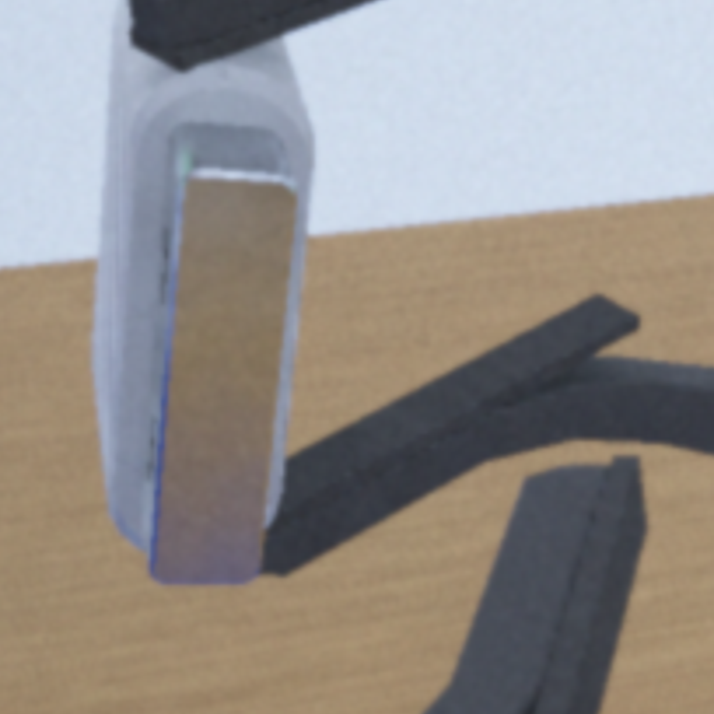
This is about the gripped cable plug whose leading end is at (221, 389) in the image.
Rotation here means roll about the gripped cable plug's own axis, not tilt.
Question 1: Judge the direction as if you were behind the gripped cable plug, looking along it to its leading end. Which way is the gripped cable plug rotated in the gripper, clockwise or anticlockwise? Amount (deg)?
anticlockwise, 12 deg

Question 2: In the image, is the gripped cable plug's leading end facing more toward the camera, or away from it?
toward

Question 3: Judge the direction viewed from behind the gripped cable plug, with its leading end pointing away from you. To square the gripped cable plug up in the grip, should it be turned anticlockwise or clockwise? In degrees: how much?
clockwise, 12 deg
